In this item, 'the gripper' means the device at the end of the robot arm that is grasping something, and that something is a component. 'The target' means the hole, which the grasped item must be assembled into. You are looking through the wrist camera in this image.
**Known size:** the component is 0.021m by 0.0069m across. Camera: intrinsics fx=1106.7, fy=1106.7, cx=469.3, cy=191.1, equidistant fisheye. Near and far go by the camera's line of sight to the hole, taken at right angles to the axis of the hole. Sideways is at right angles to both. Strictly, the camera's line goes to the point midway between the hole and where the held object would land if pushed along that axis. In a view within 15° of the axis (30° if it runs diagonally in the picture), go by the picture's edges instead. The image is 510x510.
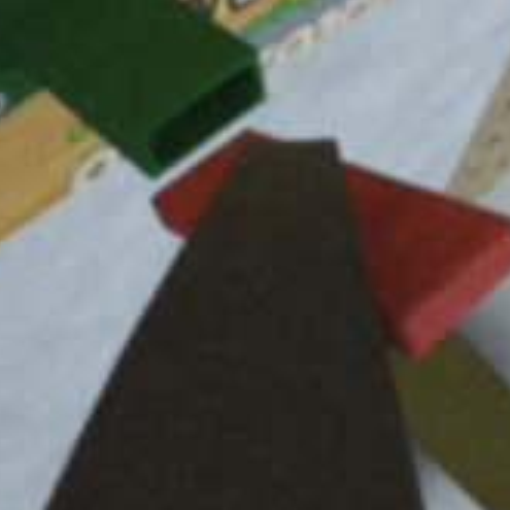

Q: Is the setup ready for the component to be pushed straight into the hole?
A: No. Tilt the component's tail end 9 degrees toward the bottom of the picture and 20 degrees further from the camera, pivoting on its tip. Move the component 0.80 cm toward the top of the picture and 0.53 cm further from the camera. Then push it straight in.
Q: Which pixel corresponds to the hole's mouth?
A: (206, 115)
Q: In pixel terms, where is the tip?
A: (205, 176)
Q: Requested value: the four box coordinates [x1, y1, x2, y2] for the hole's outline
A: [150, 65, 259, 166]
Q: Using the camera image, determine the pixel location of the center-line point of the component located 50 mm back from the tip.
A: (411, 264)
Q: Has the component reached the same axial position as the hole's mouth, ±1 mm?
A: no
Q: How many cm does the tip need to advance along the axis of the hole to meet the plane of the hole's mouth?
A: 1.18 cm
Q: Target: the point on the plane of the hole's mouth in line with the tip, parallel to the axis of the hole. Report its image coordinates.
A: (161, 141)
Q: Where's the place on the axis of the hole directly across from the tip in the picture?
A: (251, 149)
